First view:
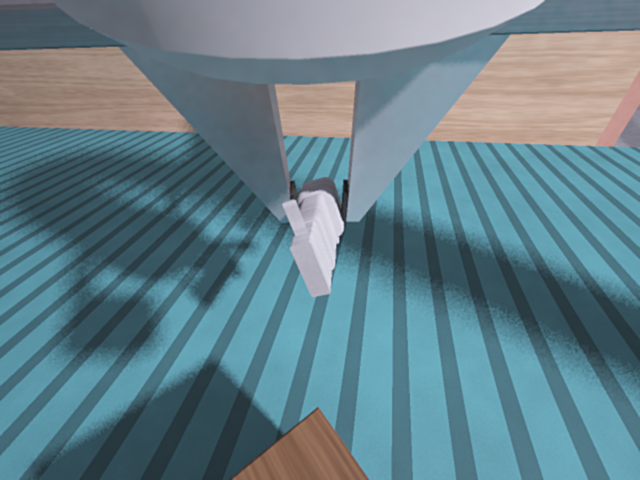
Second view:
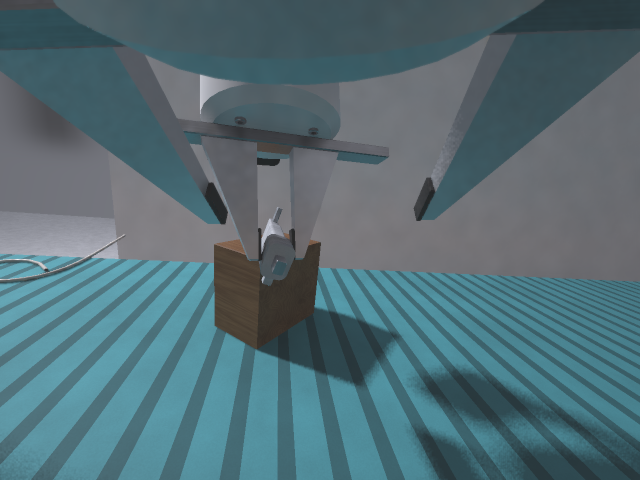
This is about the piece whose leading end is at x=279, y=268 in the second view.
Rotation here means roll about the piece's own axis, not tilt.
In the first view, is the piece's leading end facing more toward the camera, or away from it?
away
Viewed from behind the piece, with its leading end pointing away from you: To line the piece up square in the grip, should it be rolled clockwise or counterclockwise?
clockwise
